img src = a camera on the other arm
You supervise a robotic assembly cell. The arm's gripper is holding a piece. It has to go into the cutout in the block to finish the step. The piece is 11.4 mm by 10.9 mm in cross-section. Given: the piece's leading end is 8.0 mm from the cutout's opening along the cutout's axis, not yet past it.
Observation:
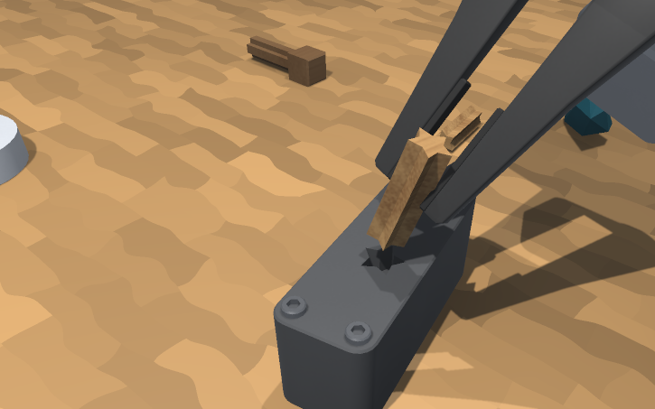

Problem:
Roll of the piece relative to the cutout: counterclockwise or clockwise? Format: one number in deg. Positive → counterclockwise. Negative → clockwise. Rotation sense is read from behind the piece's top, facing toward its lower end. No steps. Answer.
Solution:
-17

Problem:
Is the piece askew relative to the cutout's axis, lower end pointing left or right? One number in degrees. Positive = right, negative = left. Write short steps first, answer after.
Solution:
Lower end at (386, 236)
30 mm back along its center line: (424, 156)
If it were straight, that would be at (391, 142)
The difference has a component of 34.0 px right
At about 4.02 px/mm, that's 34.0 / 4.02 = 8.5 mm
Its top leans asin(8.5 / 30) = 16° that way, so its lower end points left
=> -16

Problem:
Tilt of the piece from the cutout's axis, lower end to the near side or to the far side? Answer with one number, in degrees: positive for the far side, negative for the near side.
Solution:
8

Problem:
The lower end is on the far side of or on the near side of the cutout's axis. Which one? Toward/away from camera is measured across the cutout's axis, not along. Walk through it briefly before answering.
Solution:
Lower end at (386, 236), cutout at (382, 259)
Gap along the axis ≈ 8.0 mm
Pushed straight in, it lands at (385, 257)
Its miss has a component of 1.8 px to the far side
Scale that way ≈ 2.21 px/mm
Offset = 1.8 / 2.21 = 0.8 mm
=> far side

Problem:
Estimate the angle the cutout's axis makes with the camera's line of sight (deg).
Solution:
49°

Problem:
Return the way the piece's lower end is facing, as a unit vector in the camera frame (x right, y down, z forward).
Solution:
[-0.30, 0.63, 0.72]
